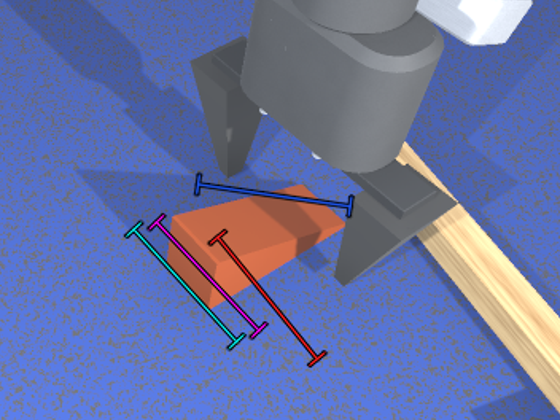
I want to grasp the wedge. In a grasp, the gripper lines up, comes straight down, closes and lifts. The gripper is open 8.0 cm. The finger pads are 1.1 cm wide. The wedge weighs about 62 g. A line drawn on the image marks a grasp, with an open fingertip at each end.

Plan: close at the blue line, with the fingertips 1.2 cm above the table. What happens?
It slips out of the fingers as they lift.
